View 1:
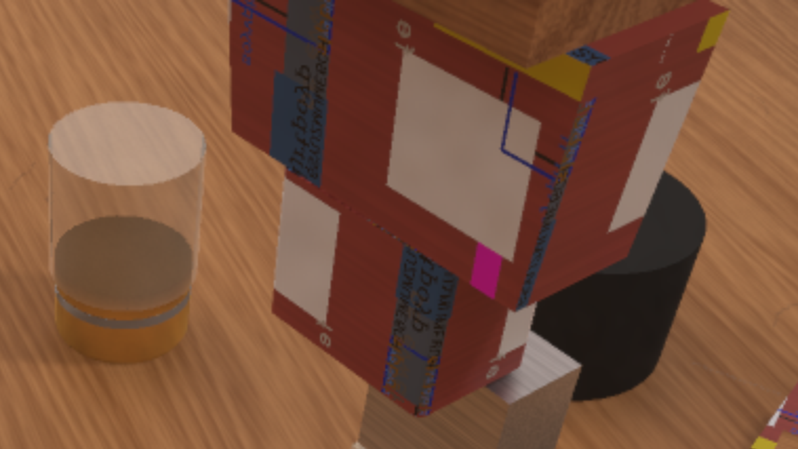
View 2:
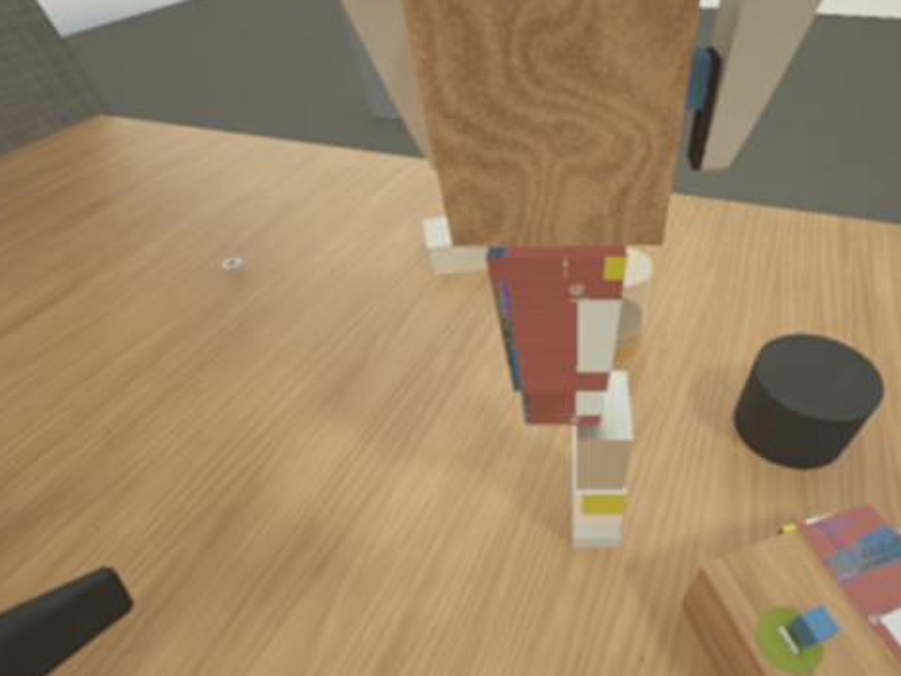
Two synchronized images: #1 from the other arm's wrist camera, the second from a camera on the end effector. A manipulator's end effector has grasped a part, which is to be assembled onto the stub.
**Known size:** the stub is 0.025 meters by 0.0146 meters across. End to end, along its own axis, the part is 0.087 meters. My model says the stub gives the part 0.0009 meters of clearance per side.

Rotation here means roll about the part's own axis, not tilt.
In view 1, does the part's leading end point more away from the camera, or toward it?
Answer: away
